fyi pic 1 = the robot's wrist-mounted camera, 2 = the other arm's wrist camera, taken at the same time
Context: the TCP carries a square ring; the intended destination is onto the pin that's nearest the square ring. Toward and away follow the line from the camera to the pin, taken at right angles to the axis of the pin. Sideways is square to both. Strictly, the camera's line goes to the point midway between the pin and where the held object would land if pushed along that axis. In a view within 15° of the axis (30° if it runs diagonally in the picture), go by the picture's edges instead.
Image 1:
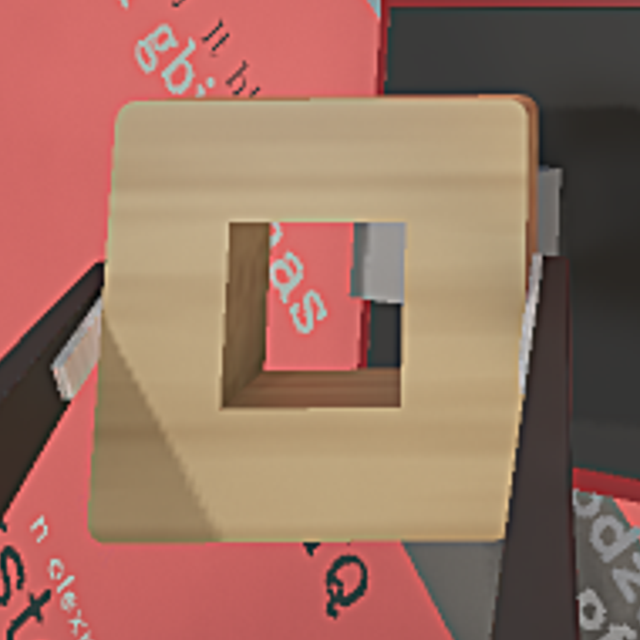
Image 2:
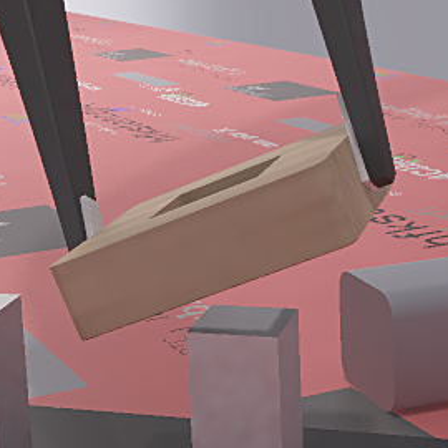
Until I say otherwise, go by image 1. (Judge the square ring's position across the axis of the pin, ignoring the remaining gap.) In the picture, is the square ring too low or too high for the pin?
It's too low in the picture.

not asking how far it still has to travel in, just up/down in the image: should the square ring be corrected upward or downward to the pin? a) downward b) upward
b

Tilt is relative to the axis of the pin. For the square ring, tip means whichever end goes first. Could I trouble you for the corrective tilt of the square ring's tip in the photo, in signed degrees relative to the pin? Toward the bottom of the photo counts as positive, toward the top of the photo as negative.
+7°

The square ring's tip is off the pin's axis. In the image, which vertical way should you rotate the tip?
Down

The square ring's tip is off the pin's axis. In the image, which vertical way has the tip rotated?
Up

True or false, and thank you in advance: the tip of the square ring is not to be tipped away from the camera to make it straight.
True

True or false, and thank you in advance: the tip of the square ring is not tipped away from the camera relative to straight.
False

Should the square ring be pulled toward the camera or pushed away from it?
pulled

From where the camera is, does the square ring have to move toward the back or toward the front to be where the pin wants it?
front
